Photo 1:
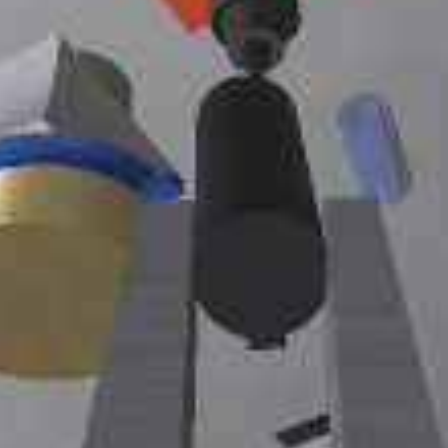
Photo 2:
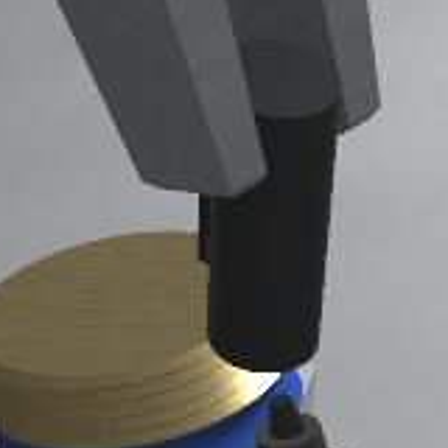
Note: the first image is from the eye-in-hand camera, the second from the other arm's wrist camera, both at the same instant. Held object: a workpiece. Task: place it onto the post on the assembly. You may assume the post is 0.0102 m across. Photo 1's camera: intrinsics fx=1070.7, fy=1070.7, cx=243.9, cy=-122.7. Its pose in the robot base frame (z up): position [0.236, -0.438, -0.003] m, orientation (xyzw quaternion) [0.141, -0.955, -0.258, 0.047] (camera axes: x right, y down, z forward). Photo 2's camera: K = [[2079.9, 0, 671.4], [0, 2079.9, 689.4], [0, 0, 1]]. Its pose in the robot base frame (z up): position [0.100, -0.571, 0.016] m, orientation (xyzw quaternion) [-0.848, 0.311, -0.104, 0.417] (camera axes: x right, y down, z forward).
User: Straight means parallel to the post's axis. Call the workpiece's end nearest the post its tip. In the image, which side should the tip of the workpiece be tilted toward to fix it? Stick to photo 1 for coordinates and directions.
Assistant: Right
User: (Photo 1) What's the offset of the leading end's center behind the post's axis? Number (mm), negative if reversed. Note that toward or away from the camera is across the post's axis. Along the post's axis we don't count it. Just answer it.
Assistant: 2
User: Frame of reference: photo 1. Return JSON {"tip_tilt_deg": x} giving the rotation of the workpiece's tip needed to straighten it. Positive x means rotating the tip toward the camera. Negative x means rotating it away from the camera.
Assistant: {"tip_tilt_deg": 20}
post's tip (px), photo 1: [256, 71]
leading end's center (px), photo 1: [247, 122]
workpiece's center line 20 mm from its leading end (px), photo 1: [253, 183]
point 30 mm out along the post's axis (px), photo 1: [263, 224]
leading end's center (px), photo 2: [263, 336]
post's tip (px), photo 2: [280, 399]
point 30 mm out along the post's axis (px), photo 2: [233, 199]
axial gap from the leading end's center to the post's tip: 8 mm
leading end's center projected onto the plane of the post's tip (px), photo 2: [275, 389]
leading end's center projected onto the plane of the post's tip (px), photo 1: [246, 84]
